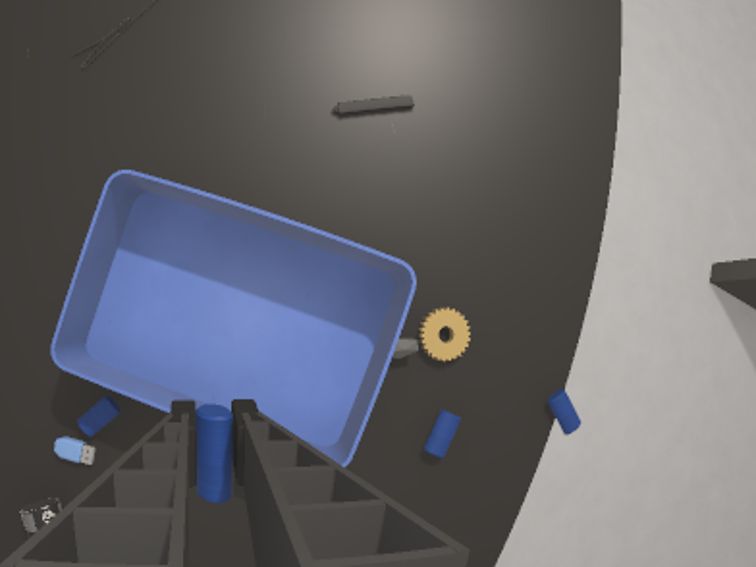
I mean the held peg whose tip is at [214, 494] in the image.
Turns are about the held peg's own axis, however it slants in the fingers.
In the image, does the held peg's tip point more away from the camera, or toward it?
Away

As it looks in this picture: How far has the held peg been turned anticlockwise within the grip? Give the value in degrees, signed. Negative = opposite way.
19

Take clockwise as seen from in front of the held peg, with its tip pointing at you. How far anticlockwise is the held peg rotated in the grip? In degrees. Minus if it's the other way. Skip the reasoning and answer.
-19
